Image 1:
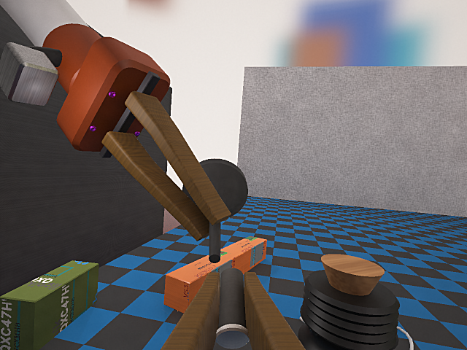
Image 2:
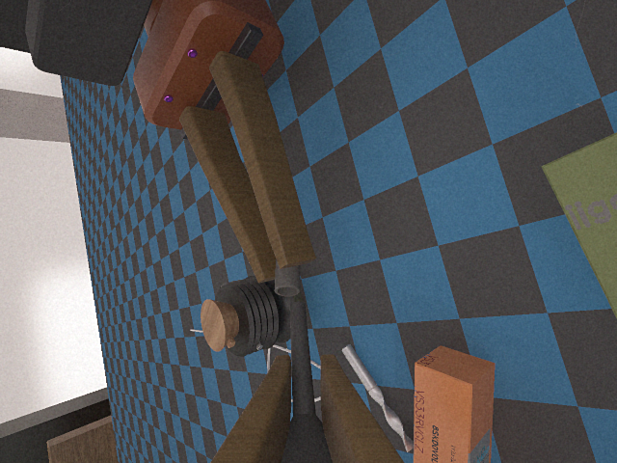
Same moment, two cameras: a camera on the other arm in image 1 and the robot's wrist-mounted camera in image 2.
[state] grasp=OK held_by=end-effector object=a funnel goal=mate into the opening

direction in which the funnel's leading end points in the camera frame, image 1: [0.05, 0.44, -0.90]

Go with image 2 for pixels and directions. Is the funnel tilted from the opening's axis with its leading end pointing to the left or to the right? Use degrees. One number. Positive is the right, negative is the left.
-4

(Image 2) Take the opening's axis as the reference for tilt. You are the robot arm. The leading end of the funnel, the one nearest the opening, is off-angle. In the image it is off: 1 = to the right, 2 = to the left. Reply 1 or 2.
2
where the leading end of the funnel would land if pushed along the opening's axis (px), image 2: (297,283)
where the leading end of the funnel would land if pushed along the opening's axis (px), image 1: (213,273)
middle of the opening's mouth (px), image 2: (287,291)
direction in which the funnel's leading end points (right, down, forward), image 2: [-0.08, -0.82, 0.57]

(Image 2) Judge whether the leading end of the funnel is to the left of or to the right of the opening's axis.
right

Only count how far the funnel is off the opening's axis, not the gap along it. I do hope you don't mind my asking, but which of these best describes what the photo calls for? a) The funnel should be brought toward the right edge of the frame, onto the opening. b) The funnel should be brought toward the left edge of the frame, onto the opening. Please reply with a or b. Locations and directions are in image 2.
b

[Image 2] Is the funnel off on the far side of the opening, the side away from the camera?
No

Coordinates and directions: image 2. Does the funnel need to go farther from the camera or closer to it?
Farther from the camera, by 9.3 mm.
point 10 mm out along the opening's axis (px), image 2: (286,310)
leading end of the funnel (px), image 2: (297,304)
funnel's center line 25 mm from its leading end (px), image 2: (301,361)
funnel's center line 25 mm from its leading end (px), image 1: (214,232)
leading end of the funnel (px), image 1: (214,258)
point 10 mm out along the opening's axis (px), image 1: (231,261)
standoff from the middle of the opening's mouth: 10.8 mm
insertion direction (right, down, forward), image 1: [0.01, 0.48, -0.88]
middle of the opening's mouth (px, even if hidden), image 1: (231,275)
